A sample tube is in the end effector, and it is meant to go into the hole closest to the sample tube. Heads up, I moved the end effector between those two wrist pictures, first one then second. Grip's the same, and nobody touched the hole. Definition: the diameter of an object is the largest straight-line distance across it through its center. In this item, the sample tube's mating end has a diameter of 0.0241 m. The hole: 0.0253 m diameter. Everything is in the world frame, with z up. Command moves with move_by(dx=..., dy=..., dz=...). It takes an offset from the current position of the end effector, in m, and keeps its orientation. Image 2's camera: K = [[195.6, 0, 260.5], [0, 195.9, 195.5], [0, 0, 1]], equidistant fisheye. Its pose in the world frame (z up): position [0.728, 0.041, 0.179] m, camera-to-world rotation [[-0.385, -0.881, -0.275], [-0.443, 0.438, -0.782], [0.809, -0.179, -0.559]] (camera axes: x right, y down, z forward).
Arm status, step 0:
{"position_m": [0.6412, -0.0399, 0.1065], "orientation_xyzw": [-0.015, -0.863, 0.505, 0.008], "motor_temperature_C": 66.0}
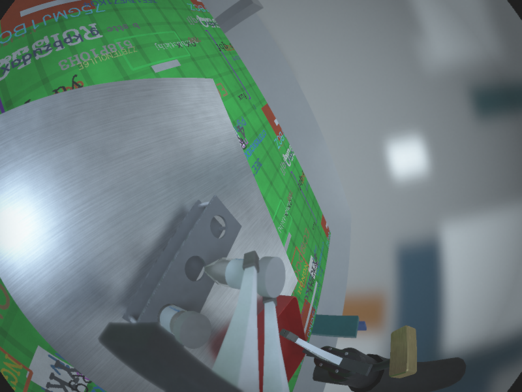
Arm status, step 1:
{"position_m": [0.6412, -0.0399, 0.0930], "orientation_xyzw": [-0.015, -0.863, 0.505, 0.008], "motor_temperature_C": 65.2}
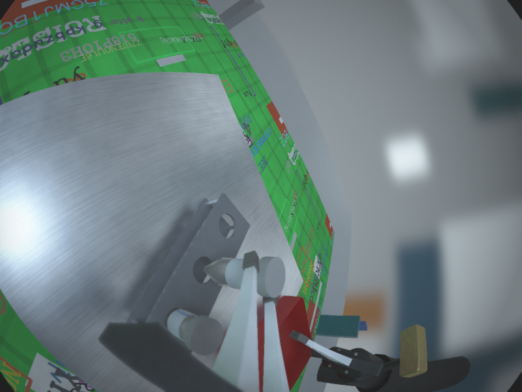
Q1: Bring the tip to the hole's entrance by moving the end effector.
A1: move_by(dx=0.0001, dy=0.0013, dz=-0.0013)
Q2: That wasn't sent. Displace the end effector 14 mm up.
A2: move_by(dx=0.0000, dy=0.0000, dz=0.0140)
